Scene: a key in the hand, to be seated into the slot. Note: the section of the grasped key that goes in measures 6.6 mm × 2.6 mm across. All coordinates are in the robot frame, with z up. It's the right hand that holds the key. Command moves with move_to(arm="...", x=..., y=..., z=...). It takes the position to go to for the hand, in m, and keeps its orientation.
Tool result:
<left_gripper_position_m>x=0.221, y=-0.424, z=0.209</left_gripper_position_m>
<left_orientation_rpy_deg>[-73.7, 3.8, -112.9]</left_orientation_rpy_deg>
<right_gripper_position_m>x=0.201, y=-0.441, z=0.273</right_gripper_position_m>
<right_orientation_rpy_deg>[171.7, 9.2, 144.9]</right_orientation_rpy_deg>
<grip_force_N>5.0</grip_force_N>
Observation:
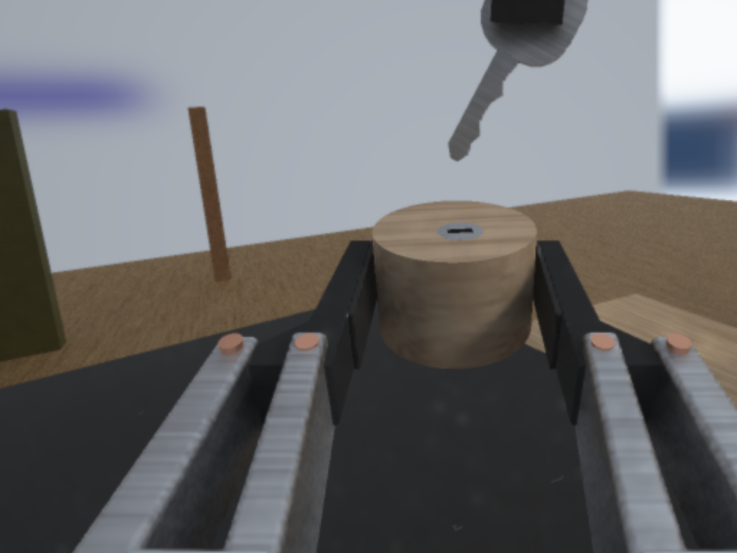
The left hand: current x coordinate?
0.221
